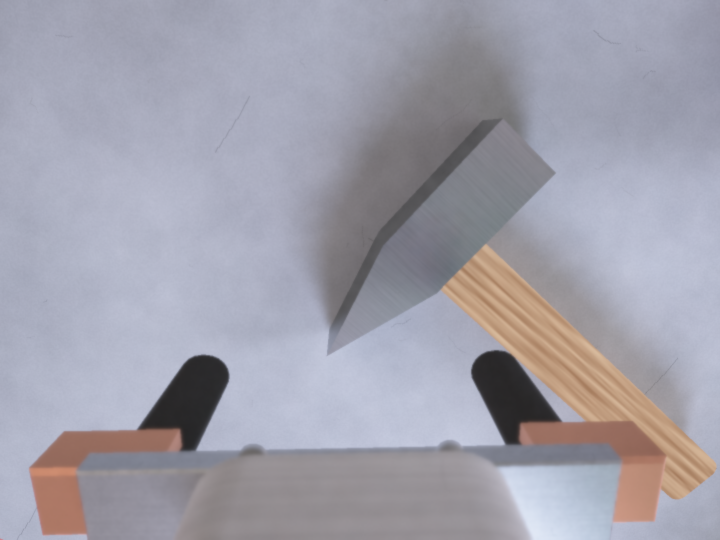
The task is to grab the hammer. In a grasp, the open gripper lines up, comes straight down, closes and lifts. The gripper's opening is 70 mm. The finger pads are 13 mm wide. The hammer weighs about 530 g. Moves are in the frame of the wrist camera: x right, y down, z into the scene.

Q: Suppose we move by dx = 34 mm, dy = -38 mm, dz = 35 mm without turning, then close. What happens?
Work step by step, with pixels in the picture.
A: Open fingertips: (351, 249) and (545, 246)
Their height above the table: 30 mm
Way in: clear.
Between the pads: nothing. They close 2 mm short of it.
Answer: The fingers miss it, and close on air.

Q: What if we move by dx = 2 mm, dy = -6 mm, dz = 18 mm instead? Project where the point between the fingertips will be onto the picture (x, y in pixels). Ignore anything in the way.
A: (357, 343)

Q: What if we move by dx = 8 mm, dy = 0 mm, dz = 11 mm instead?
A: (376, 365)

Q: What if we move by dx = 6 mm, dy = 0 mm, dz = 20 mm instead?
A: (370, 360)

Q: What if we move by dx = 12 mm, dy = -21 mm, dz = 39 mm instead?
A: (386, 295)
